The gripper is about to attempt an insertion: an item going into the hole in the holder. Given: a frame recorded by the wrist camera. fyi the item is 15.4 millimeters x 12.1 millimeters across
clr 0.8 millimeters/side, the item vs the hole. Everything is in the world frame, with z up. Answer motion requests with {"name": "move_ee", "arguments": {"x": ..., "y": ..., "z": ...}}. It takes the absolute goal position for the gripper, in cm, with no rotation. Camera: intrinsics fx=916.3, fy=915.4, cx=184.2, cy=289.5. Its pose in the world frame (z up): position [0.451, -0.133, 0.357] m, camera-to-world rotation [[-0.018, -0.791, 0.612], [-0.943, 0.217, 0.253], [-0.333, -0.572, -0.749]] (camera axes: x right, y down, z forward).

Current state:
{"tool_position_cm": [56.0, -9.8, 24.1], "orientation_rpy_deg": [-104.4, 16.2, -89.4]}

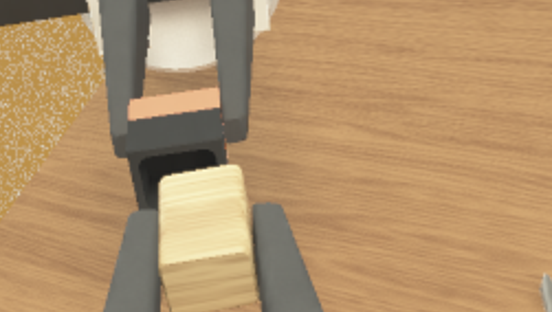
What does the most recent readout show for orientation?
[-104.4, 16.2, -89.4]
